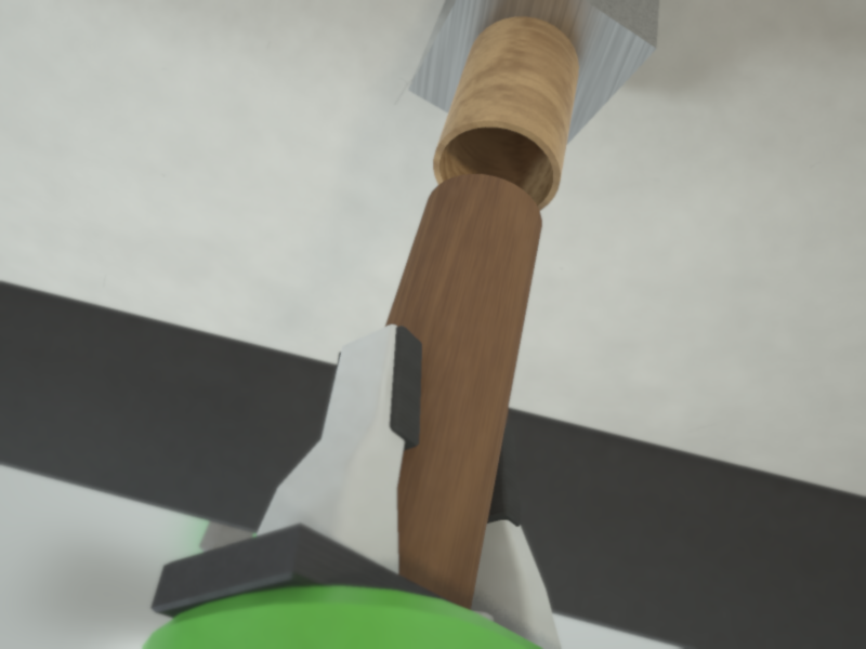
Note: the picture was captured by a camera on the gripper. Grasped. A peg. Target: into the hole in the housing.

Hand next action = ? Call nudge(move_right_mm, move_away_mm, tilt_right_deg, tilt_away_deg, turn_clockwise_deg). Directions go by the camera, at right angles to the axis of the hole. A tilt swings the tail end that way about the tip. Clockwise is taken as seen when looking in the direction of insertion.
nudge(0.2, 0.0, 0, 0, 0)
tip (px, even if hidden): (484, 214)
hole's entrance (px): (495, 174)
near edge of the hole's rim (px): (507, 128)
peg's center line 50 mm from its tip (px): (440, 382)
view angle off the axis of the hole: 42.9 deg
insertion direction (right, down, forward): [0.23, -0.81, 0.53]
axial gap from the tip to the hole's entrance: 15 mm
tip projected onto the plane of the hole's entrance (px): (494, 174)
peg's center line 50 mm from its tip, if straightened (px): (440, 383)
